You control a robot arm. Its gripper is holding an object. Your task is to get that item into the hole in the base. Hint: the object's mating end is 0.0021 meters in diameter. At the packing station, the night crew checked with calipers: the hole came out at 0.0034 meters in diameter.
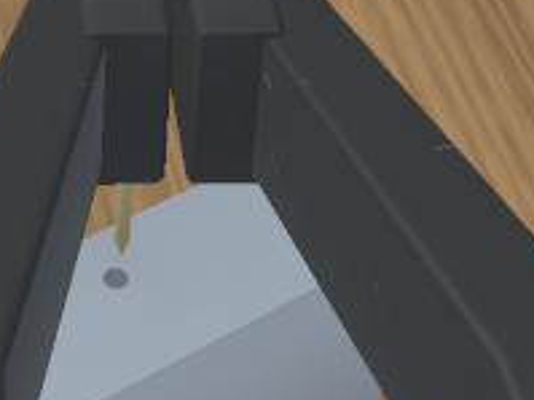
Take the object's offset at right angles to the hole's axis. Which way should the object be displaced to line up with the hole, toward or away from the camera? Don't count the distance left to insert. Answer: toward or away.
toward
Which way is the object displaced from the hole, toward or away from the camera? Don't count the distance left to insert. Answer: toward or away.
away
